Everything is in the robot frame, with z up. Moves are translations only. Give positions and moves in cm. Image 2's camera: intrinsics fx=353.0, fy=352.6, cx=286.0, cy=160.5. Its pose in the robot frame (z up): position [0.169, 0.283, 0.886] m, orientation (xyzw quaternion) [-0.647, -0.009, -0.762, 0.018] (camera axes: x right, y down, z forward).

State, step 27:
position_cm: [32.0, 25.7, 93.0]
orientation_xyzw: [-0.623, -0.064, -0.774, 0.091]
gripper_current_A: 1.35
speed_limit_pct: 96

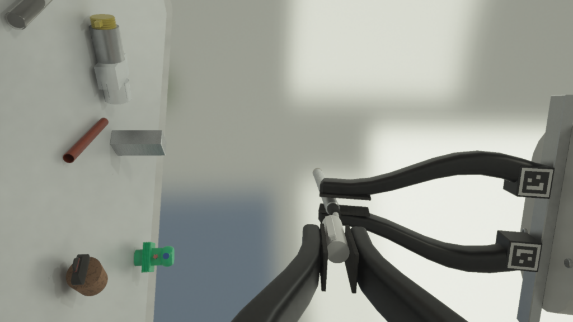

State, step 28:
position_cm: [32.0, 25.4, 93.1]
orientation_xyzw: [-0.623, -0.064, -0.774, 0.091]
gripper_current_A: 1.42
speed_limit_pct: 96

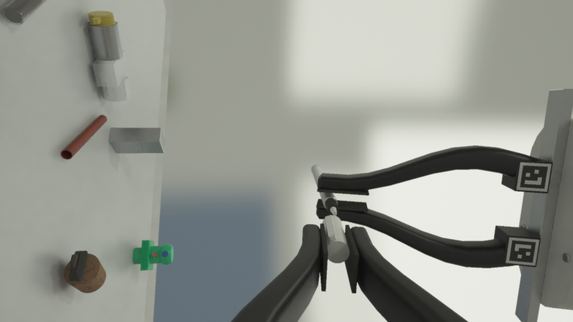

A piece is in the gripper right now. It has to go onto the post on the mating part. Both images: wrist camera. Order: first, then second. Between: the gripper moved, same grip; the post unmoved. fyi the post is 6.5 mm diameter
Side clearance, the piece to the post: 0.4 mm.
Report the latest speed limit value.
96%
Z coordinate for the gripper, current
93.1
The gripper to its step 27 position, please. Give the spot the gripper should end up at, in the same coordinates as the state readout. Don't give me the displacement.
[32.0, 25.7, 93.0]
